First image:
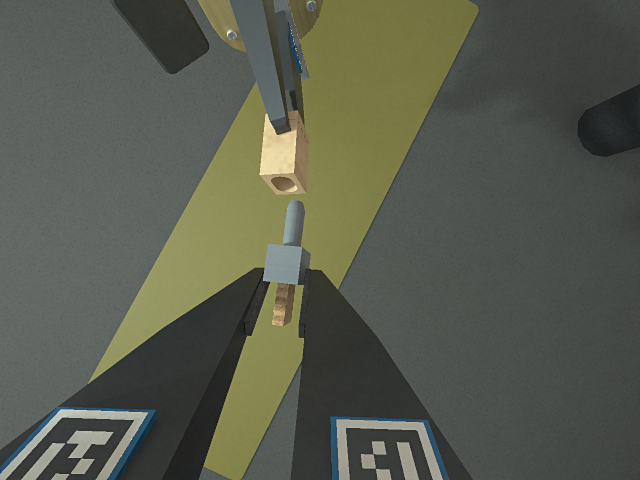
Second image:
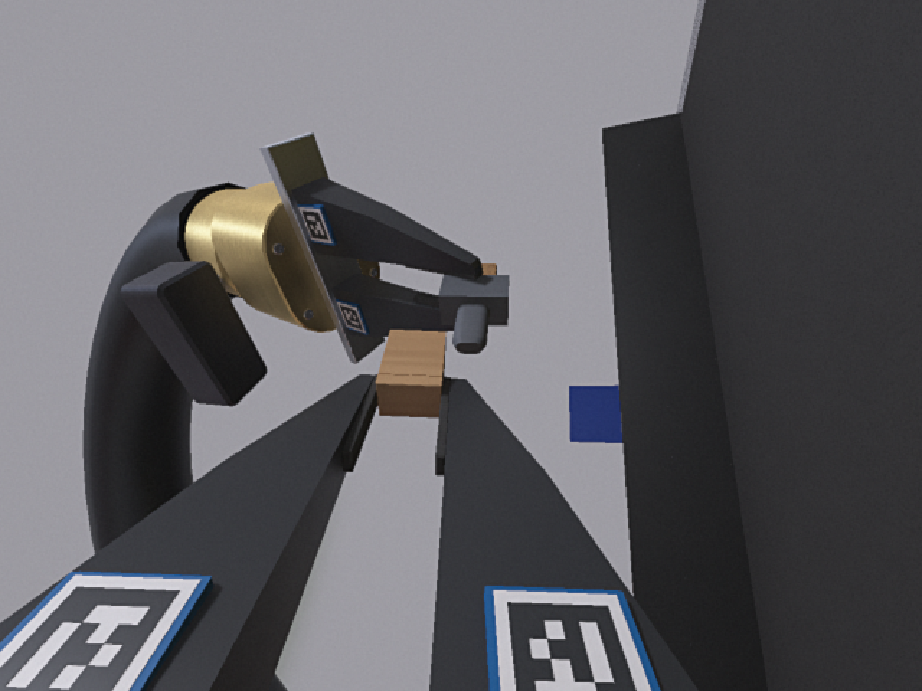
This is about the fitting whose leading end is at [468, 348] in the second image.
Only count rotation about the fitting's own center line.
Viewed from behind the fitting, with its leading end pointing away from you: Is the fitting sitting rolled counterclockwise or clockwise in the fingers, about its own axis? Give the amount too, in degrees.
6° counterclockwise
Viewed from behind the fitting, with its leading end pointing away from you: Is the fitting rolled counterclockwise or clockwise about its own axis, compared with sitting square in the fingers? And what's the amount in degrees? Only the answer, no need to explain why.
6° counterclockwise
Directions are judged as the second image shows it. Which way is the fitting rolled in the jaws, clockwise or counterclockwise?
Clockwise
